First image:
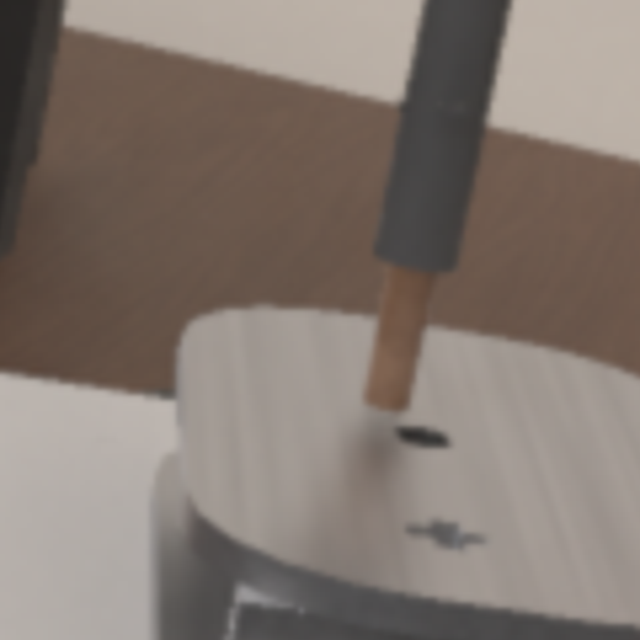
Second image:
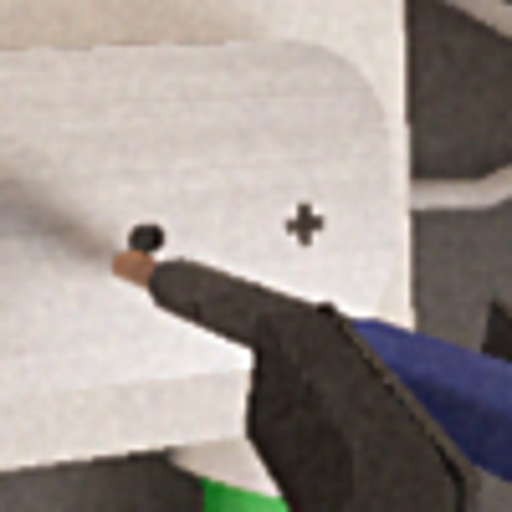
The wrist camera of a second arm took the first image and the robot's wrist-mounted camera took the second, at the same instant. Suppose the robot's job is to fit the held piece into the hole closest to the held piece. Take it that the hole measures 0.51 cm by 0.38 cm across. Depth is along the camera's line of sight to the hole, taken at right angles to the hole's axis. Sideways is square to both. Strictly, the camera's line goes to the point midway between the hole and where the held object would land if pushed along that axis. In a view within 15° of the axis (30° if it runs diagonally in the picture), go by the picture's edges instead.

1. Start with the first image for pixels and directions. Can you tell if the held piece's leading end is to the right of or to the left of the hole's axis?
Left

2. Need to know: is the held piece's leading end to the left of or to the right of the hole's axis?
Left

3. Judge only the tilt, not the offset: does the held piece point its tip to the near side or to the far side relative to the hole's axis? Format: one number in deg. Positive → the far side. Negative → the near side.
-1

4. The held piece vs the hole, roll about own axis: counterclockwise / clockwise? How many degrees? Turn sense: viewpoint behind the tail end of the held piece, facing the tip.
Can't tell exactly from this view: probably between 28 degrees clockwise and 6 degrees counterclockwise. I'd look again from closer, or from another side.

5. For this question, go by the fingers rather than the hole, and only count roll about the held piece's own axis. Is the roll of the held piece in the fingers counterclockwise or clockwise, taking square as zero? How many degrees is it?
Unclear from this view: somewhere between 19 degrees clockwise and 16 degrees counterclockwise. I'd look again from closer, or from another side.

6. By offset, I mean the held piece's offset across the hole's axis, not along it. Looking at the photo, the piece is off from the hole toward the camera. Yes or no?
No

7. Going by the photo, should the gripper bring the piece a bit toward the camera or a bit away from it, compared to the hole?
A bit toward the camera, 3 mm.

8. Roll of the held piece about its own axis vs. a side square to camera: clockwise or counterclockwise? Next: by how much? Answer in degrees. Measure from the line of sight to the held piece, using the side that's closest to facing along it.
Hard to tell from this view: probably between 14 degrees clockwise and 24 degrees counterclockwise. A closer look or another angle would help.

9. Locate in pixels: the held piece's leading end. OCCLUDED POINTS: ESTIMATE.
(385, 402)

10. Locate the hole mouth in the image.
(422, 437)

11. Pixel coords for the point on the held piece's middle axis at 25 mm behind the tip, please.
(454, 64)

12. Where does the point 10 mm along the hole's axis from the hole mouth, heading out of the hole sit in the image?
(451, 303)

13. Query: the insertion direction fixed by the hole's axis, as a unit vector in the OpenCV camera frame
[-0.23, 0.96, 0.18]

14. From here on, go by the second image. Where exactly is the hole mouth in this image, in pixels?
(147, 238)

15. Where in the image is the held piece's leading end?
(128, 265)

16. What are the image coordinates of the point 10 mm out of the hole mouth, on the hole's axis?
(194, 254)

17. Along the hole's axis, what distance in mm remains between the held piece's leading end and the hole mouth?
1 mm

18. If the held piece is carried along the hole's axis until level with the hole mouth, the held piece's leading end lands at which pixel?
(123, 263)

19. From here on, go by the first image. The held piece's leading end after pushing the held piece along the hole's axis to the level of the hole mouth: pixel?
(382, 418)

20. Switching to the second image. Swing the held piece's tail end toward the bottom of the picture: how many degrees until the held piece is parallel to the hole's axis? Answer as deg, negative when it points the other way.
0

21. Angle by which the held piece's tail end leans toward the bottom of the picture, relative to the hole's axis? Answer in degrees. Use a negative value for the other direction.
0
